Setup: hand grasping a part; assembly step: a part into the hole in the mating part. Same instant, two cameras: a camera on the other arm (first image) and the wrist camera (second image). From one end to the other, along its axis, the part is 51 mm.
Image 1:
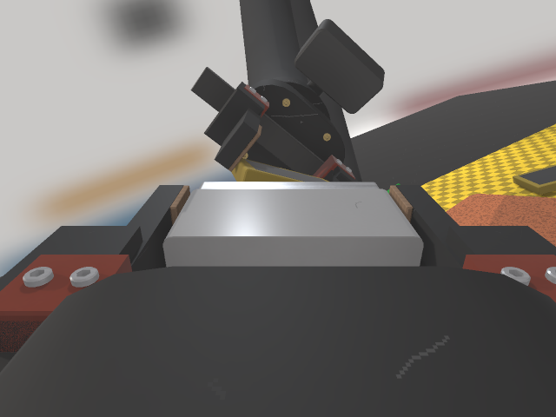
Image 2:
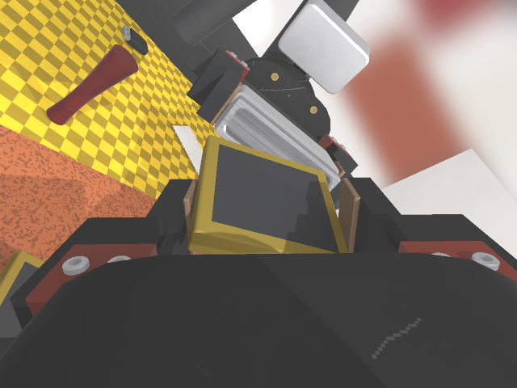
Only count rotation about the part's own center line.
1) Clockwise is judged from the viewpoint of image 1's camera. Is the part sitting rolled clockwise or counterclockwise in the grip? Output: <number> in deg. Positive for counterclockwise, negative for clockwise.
23
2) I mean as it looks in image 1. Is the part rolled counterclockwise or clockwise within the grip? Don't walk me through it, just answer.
Counterclockwise
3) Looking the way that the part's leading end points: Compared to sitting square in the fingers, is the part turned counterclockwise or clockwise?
Clockwise
